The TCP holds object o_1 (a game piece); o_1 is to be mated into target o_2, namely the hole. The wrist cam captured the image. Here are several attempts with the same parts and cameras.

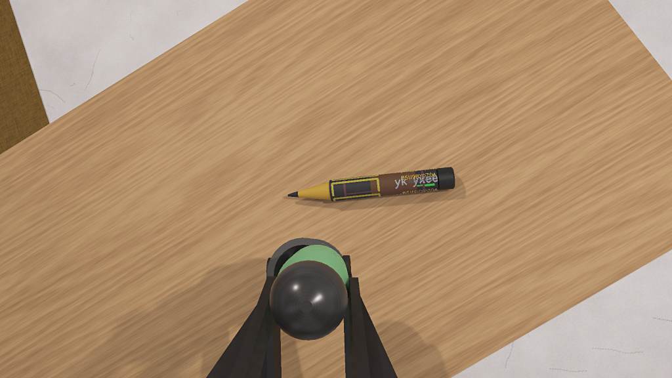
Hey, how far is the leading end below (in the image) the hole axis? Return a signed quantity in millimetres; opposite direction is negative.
1

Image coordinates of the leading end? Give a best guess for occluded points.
(316, 275)

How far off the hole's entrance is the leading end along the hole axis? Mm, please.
Unclear from nearly end-on: about 1 to 26 mm. A look from the side would help.

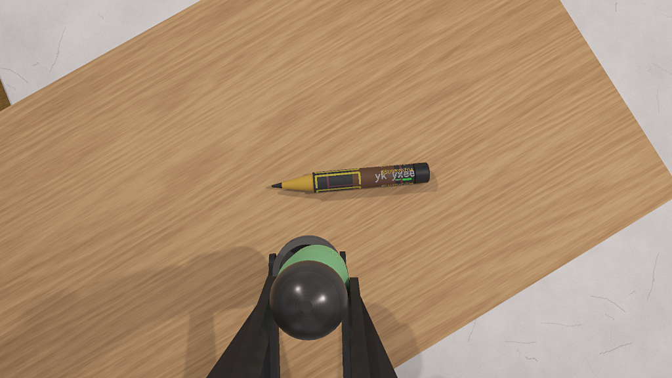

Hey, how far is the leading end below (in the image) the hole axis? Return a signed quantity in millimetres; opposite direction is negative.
0

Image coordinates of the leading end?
(316, 275)

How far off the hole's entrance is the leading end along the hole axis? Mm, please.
Unclear from nearly end-on: about 20 to 47 mm. A look from the side would help.

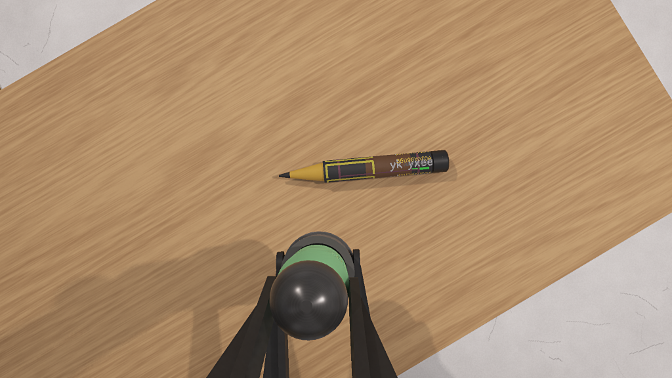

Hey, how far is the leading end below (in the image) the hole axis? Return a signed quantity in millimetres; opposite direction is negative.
0

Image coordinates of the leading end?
(316, 275)

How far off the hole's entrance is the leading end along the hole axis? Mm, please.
Unclear from nearly end-on: about 0 to 24 mm. A look from the side would help.

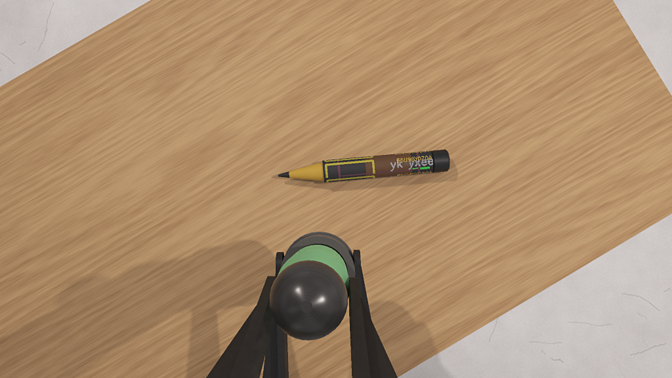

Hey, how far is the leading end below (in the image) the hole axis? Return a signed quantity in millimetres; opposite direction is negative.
0

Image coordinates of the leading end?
(316, 275)

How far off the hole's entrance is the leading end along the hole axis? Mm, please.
Unclear from nearly end-on: about 0 to 21 mm. A look from the side would help.

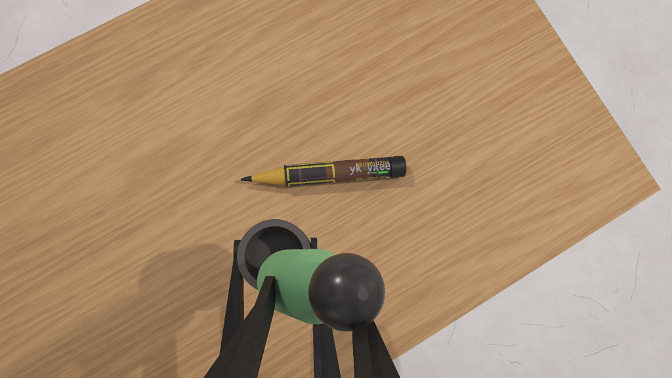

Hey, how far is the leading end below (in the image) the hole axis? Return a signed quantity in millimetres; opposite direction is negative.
11

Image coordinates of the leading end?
(287, 280)

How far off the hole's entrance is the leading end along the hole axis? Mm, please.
Unclear from nearly end-on: about 3 to 27 mm. A look from the side would help.

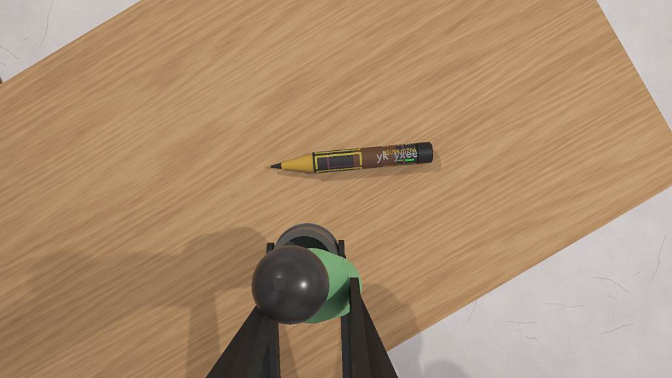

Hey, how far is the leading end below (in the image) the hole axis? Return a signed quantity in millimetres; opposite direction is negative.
6

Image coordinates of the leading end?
(331, 286)

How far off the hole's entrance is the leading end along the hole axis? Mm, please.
Unclear from nearly end-on: about 18 to 44 mm. A look from the side would help.

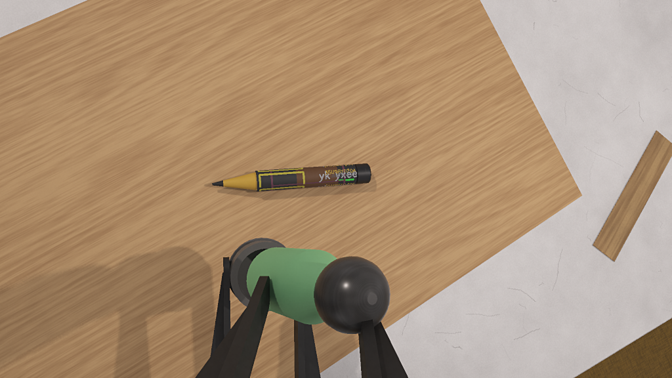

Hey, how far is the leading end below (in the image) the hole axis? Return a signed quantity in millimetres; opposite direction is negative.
-2

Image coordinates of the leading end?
(276, 278)

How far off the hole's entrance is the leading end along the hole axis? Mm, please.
Unclear from nearly end-on: about 22 to 48 mm. A look from the side would help.

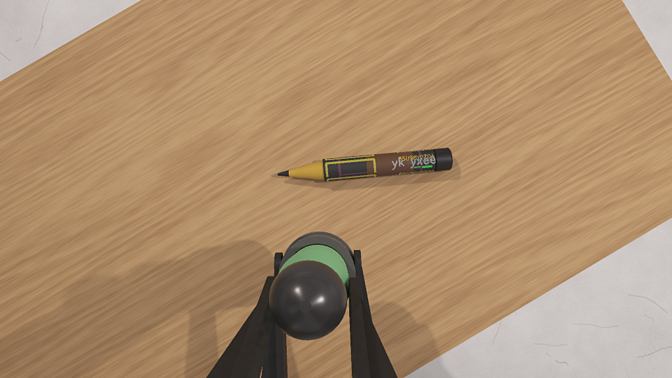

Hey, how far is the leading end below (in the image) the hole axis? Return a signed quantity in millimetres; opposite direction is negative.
0

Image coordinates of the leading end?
(317, 275)

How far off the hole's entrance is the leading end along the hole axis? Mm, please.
Unclear from nearly end-on: about 0 to 15 mm. A look from the side would help.
